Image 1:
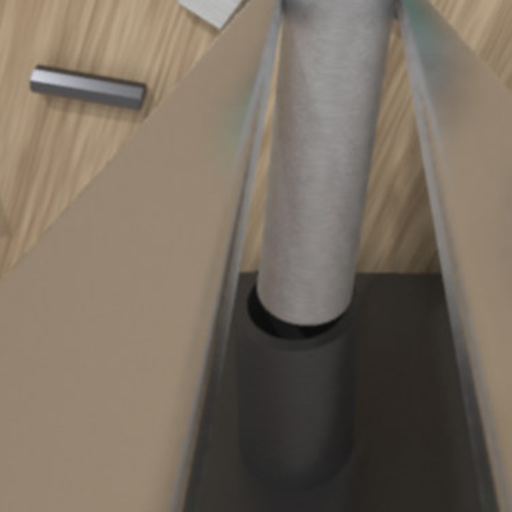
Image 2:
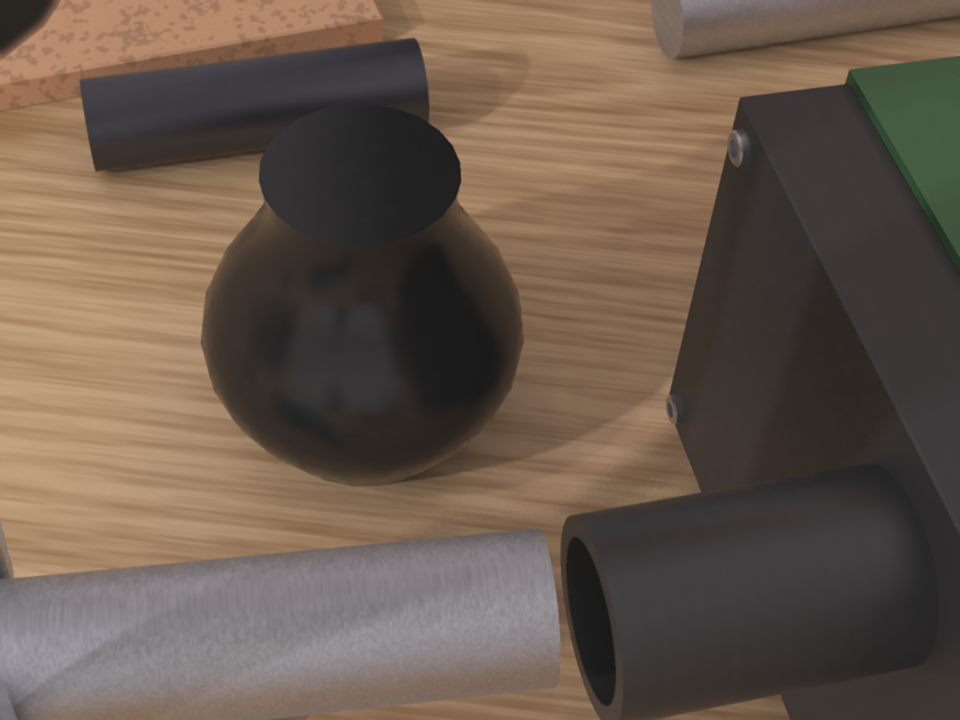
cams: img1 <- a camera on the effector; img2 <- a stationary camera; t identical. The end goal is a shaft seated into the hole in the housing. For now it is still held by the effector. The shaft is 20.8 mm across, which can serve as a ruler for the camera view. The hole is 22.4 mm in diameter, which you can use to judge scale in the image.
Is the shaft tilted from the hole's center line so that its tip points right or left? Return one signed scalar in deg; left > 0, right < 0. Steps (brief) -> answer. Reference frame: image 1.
Tip at [304, 288]
50 mm back along its center line: [329, 88]
If it were straight, that would be at [306, 87]
The difference has a component of 23.2 px right
At about 5.1 px/mm, that's 23.2 / 5.1 = 4.5 mm
Its rear end leans asin(4.5 / 50) = 5° that way, so its tip points left
So: 5

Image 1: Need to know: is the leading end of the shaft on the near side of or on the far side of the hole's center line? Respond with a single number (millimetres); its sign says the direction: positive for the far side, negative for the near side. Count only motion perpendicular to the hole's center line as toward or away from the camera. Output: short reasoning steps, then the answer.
Image 1: tip at [304, 288], hole at [296, 301]
Image 2: tip at [545, 607], hole at [589, 620]
Let g be the gap along the axis, d the offset away from image 1's camera, and s the offset to the right in image 1
s ≈ 1.8 mm
In image 1 it looks 2.6 mm out along the axis: 0.72 g + 0.69 d = 2.6
In image 2 it looks 5.4 mm out along the axis: 0.97 g + 0.19 d + 0.11 s = 5.4
Solving: g = 5.8 mm, d = -2.3 mm
So: -2.3

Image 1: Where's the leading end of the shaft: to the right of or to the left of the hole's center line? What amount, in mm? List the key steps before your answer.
Tip at [304, 288], hole at [296, 301]
Gap along the axis ≈ 5.8 mm
Pushed straight in, it lands at [304, 308]
Its miss has a component of 7.9 px right
Scale that way ≈ 4.48 px/mm
Offset = 7.9 / 4.48 = 1.8 mm
So: Right, 1.8 mm
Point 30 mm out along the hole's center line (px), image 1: [297, 190]
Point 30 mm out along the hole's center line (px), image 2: [365, 663]
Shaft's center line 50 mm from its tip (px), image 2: [157, 647]
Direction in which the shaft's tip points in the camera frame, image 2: [0.99, -0.08, 0.12]
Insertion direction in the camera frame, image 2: [0.97, -0.15, 0.18]
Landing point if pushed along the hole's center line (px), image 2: [587, 599]
